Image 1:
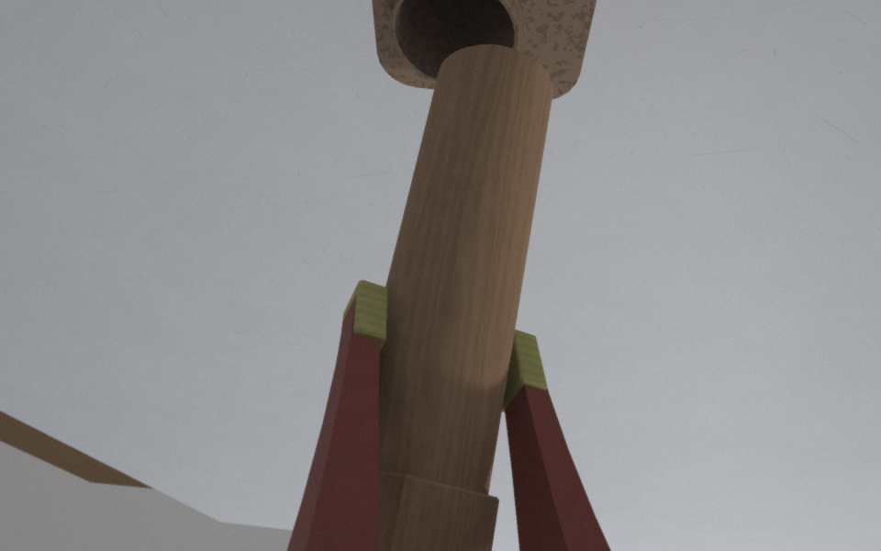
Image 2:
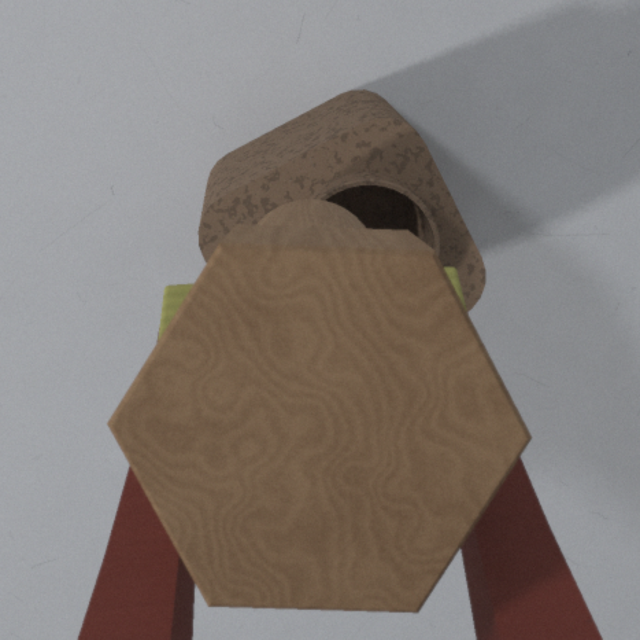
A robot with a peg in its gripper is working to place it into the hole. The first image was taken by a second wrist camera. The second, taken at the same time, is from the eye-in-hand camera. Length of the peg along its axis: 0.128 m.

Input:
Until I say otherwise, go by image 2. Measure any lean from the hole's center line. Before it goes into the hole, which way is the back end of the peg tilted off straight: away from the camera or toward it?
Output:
The back end is tilted 11° toward the camera.

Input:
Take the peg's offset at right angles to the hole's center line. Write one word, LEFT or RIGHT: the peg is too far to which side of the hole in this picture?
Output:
LEFT
